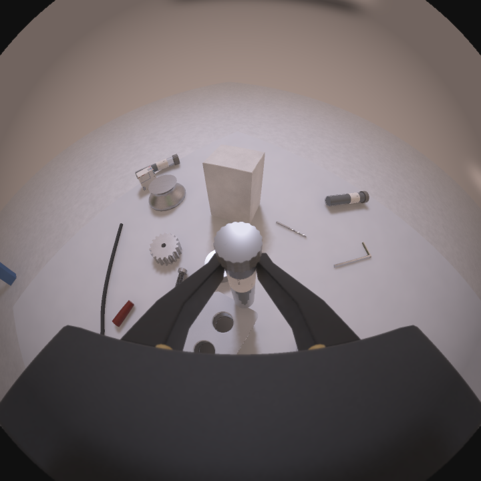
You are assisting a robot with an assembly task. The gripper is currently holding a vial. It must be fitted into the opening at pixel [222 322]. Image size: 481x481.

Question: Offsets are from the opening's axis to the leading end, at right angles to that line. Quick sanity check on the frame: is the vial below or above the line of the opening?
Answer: Above
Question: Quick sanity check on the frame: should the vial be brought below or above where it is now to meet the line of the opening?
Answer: Below
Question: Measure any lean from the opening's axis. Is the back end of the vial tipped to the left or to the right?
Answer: left
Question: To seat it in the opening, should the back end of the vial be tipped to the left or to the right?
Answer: right
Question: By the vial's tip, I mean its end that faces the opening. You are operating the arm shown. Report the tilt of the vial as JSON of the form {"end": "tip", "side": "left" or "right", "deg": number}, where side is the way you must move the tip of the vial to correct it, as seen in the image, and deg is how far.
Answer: {"end": "tip", "side": "left", "deg": 3}
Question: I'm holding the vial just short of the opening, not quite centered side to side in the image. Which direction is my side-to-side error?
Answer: Rightward.
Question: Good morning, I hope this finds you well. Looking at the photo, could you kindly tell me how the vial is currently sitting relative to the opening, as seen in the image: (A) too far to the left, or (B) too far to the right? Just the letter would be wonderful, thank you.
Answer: B
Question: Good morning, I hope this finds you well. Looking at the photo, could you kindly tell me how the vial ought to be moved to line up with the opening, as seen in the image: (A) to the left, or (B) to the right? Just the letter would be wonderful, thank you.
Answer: A
